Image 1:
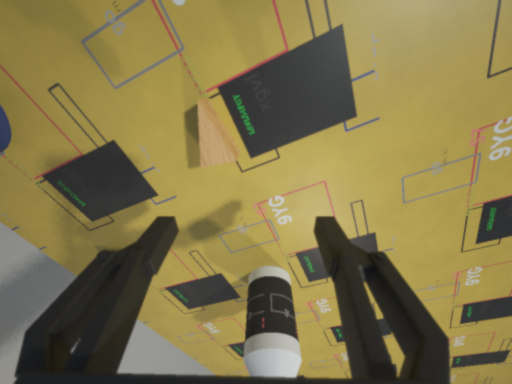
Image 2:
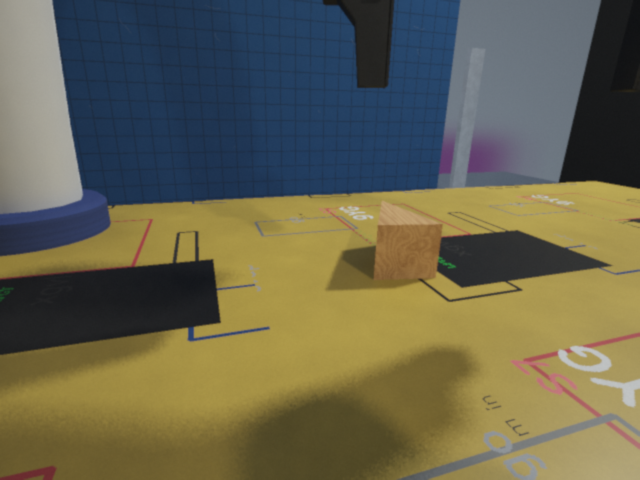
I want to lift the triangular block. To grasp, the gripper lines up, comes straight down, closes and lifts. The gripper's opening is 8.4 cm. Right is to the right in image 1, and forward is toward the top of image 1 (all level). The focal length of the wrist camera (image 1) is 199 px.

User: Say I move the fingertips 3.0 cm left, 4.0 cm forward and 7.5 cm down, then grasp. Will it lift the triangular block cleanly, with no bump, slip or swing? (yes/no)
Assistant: yes

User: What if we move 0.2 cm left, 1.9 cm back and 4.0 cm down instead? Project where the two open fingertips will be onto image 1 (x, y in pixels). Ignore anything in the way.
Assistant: (196, 209) and (297, 209)

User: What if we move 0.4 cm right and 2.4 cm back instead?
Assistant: (190, 250) and (314, 251)

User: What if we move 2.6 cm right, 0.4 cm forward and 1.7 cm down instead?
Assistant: (223, 203) and (349, 203)
